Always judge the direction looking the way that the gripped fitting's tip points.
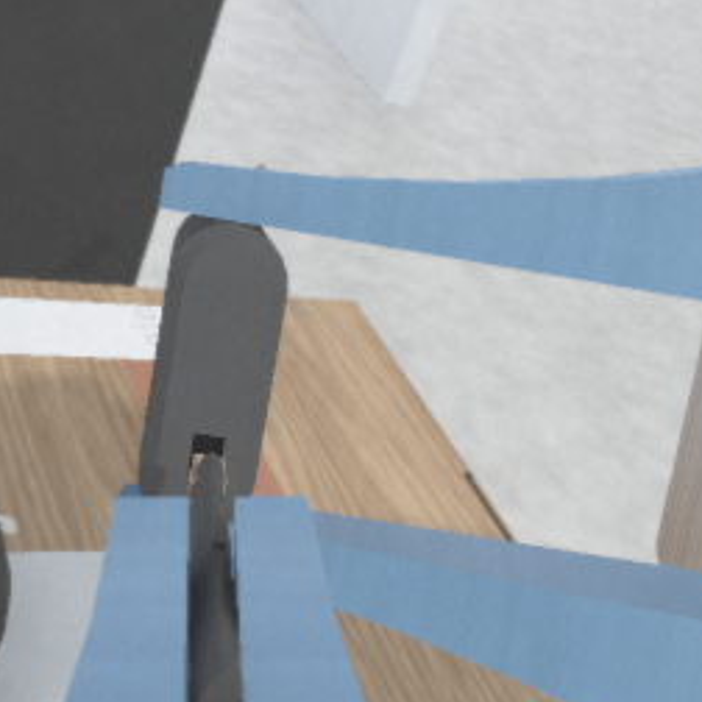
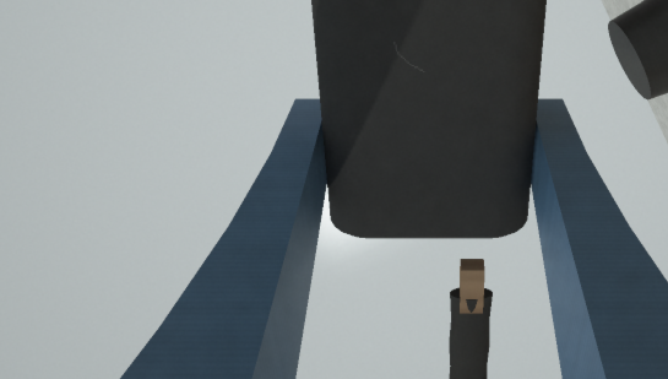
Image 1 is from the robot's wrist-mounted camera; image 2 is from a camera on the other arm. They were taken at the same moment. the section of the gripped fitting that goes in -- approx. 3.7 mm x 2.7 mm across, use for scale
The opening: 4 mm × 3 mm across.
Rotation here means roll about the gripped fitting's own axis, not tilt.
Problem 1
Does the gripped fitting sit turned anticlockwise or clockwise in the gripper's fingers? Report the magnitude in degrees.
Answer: clockwise, 10°
